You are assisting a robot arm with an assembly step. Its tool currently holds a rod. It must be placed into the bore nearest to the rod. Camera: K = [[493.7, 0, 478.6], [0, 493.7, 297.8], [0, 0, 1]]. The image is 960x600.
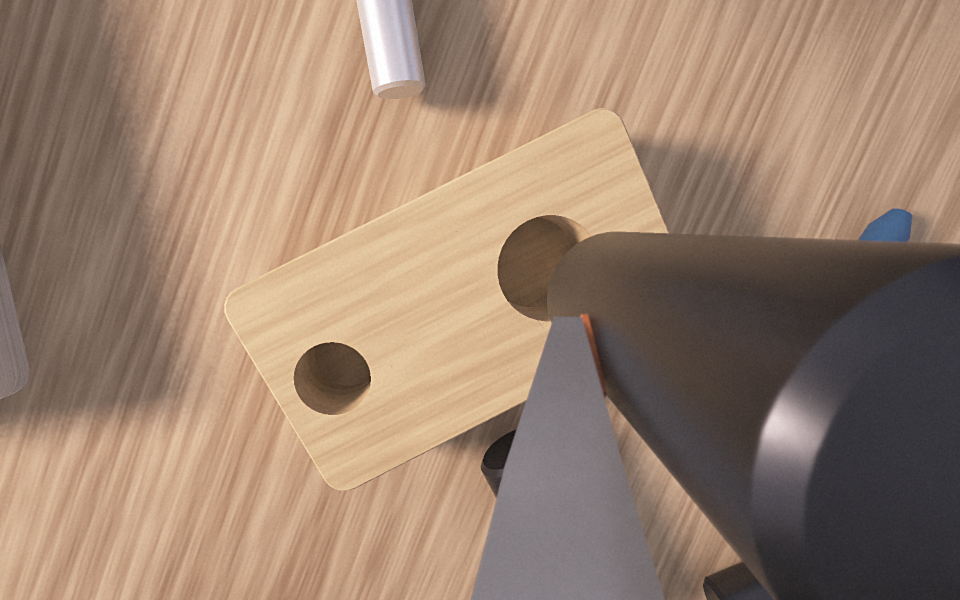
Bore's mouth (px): (550, 269)
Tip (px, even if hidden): (610, 297)
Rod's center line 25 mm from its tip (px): (650, 317)
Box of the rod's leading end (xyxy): [554, 240, 666, 352]
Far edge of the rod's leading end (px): (662, 316)
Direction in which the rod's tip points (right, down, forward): [-0.02, -0.14, 0.99]
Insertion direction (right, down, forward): [-0.10, -0.14, 0.98]

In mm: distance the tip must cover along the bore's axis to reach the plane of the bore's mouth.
Unclear from nearly end-on: probably 40 to 56 mm. A look from the side would help.
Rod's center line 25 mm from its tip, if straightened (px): (660, 316)
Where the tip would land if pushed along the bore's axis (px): (560, 277)

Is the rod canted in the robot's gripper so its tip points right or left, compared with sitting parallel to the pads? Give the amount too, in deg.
0.0°

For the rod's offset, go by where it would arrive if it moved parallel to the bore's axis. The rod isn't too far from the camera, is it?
Yes, it is.

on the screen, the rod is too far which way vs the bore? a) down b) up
a

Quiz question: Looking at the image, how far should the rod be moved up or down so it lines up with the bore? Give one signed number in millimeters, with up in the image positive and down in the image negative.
+1 mm

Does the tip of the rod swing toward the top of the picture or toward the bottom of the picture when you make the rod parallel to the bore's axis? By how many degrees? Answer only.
1.6° down

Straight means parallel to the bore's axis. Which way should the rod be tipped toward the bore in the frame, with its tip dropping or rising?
dropping

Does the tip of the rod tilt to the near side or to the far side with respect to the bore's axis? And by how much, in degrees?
4.0° to the far side

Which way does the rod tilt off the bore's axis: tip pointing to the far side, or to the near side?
Far side
